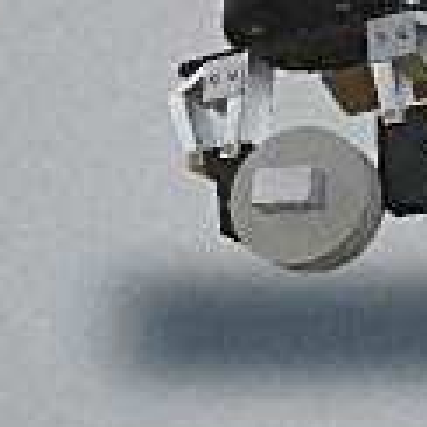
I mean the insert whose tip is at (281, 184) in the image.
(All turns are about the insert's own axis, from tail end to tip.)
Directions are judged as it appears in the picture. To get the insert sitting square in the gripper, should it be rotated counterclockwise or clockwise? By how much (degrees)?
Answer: 6° counterclockwise
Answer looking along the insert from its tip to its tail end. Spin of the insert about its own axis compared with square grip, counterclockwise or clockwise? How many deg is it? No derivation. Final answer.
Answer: 6° clockwise
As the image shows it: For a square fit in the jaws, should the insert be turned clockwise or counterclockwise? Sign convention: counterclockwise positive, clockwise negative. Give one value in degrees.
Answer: +6
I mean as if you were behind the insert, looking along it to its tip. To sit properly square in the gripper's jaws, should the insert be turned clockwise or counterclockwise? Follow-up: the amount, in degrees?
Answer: 6° clockwise
